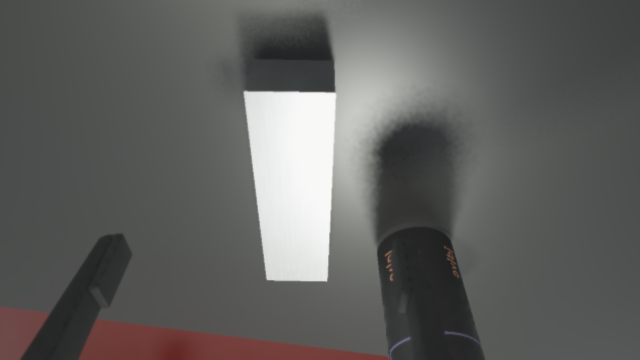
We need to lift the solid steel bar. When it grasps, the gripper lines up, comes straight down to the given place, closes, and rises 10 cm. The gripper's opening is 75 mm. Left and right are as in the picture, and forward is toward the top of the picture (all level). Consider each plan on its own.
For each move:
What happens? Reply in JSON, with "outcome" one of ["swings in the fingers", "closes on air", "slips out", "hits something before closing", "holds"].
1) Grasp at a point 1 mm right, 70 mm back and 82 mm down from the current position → {"outcome": "closes on air"}
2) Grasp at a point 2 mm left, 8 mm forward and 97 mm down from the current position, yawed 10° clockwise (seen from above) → {"outcome": "slips out"}
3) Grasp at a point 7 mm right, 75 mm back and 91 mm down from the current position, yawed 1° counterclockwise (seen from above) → {"outcome": "holds"}
